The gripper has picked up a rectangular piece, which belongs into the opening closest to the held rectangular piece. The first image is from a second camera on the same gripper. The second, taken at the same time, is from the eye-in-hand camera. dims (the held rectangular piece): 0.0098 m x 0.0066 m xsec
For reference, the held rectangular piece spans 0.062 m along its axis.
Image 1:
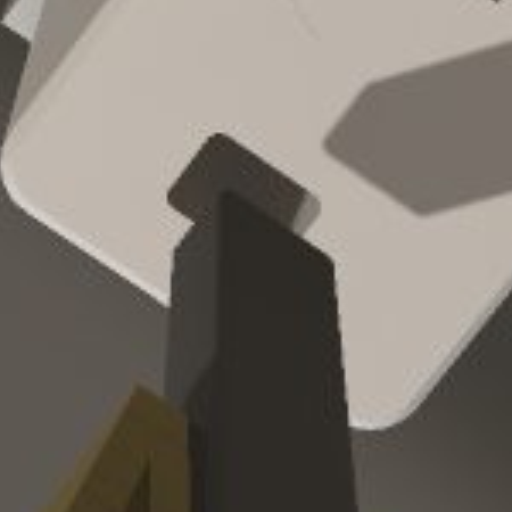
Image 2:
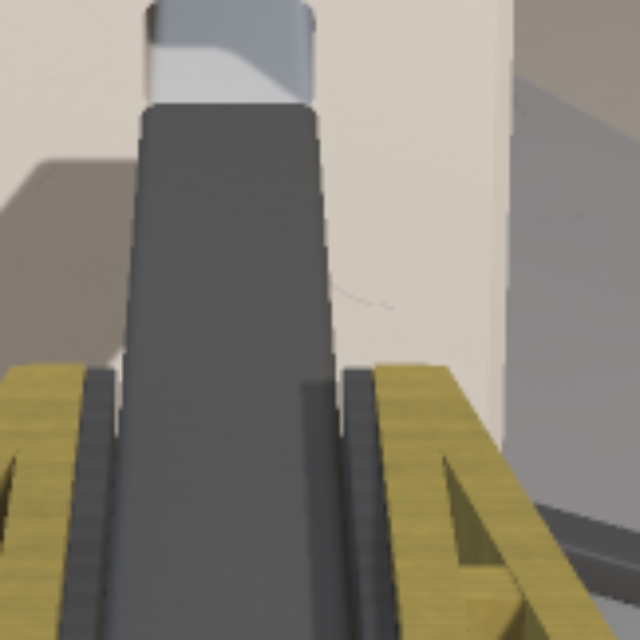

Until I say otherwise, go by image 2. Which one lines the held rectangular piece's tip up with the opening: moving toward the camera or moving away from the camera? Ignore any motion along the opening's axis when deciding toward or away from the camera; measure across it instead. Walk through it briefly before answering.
Image 2: tip at (229, 160), opening at (229, 55)
Image 1: tip at (253, 260), opening at (244, 202)
Let g be the gap along the axis, d the offset away from image 2's camera, and s the offset to the right in image 2
s ≈ 0.0 mm
In image 2 it looks 5.7 mm out along the axis: 0.36 g + 0.93 d = 5.7
In image 1 it looks 4.0 mm out along the axis: 0.35 g - 0.76 d - 0.55 s = 4.0
Solving: g = 13.4 mm, d = 0.9 mm
Answer: toward

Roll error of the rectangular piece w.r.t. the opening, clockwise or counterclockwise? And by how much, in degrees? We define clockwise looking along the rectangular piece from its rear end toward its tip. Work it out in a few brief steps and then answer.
Across its tip, its midline runs from (140, 160) to (317, 160)
Matched to the opening, that would run from (140, 159) to (317, 160)
So it's rolled about 0°
Answer: 0°

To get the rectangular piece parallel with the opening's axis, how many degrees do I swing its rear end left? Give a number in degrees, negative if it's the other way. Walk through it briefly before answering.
Tip at (229, 160)
30 mm back along its center line: (229, 418)
If it were straight, that would be at (229, 418)
The difference has a component of 0.0 px left
At about 21.79 px/mm, that's 0.0 / 21.79 = 0.0 mm
Its rear end leans asin(0.0 / 30) = 0° that way
Answer: 0
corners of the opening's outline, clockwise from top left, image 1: (216, 127), (327, 203), (272, 275), (160, 200)
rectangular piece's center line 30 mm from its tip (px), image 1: (256, 458)
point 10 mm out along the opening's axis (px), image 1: (244, 252)
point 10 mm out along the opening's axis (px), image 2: (229, 120)
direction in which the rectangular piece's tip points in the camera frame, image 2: [0.00, -0.23, 0.97]
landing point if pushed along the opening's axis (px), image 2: (229, 71)
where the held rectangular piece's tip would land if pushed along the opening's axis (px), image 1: (252, 192)

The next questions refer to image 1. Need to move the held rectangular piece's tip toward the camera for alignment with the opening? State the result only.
no

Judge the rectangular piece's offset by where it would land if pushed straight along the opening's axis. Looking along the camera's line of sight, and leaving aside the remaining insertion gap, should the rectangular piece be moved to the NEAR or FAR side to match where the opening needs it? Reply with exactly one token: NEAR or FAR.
FAR

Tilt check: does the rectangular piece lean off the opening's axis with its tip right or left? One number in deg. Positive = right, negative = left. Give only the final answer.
0
